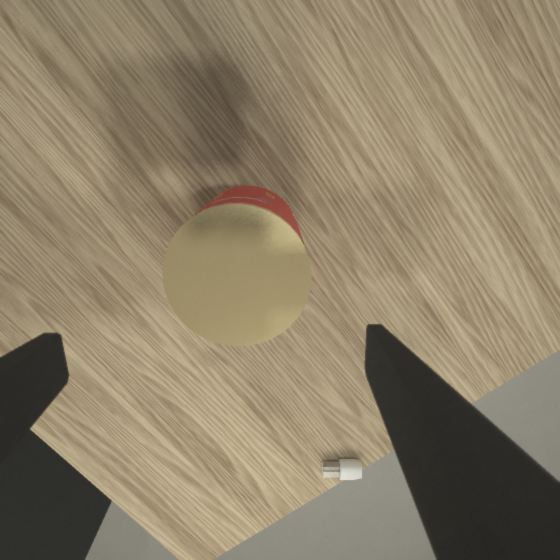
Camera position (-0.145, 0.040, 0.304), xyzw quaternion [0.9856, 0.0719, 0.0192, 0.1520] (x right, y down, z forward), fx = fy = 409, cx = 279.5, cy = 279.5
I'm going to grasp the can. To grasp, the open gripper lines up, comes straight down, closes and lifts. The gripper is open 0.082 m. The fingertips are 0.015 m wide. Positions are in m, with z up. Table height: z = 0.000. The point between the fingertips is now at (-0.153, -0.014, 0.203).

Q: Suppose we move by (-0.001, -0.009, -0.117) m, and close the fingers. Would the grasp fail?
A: No

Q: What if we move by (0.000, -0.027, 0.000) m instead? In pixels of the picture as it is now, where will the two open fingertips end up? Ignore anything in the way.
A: (67, 437) and (347, 429)

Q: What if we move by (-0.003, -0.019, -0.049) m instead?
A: (117, 337) and (321, 332)

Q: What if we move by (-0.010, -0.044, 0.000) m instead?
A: (31, 480) and (301, 473)

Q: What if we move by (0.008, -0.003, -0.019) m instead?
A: (118, 337) and (374, 330)

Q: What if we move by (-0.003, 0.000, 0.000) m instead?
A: (54, 355) and (354, 347)

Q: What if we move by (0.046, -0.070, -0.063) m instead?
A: (228, 434) and (399, 429)
